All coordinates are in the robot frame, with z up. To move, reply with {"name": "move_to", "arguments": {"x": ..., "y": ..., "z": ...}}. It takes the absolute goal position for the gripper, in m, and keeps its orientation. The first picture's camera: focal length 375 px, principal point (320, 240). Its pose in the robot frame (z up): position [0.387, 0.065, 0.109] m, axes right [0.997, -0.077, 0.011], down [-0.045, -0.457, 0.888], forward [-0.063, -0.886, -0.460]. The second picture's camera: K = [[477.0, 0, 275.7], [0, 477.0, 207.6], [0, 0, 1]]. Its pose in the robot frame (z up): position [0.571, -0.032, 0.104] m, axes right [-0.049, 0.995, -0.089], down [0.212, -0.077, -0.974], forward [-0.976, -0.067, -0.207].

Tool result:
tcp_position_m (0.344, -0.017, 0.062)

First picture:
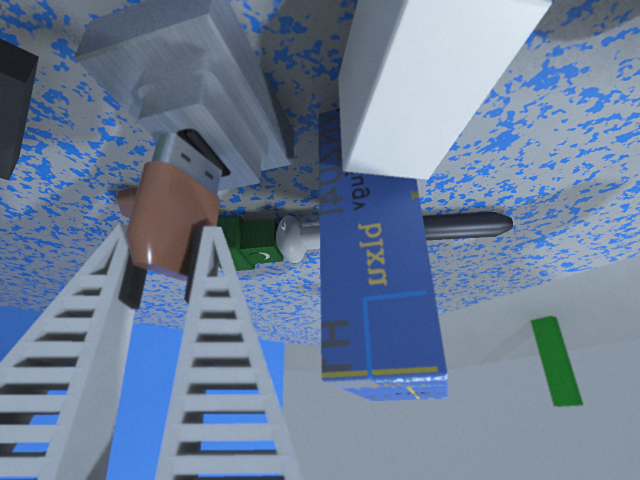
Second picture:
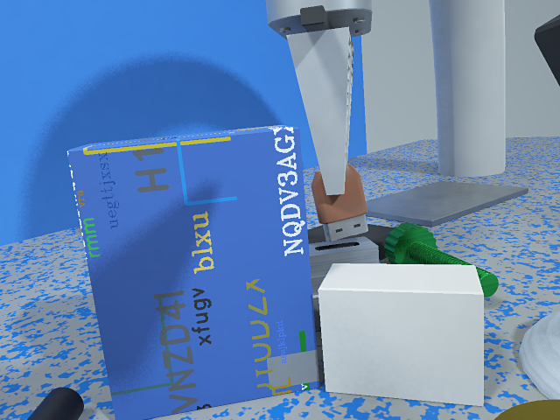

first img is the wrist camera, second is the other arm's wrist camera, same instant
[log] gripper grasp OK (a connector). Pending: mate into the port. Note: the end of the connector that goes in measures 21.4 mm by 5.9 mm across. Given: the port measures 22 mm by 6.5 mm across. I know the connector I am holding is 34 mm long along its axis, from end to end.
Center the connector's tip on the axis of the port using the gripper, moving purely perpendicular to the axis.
{"name": "move_to", "arguments": {"x": 0.345, "y": -0.022, "z": 0.062}}
